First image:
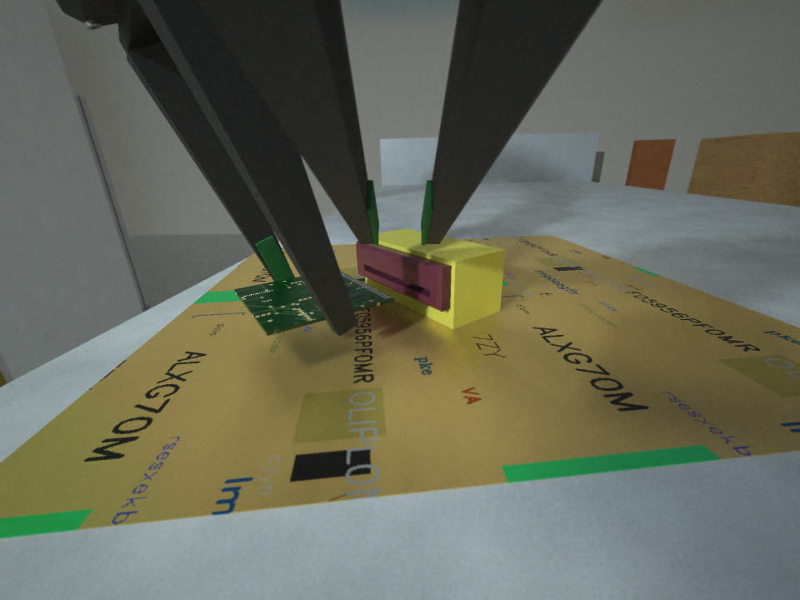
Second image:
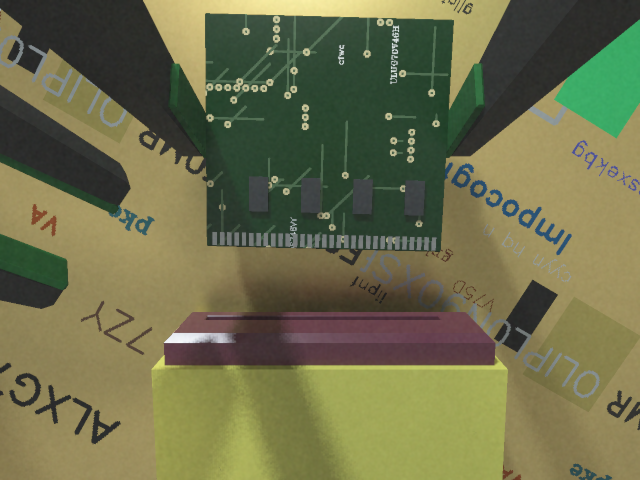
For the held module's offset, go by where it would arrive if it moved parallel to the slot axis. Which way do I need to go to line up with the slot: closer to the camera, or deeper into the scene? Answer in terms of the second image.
Deeper into the scene.
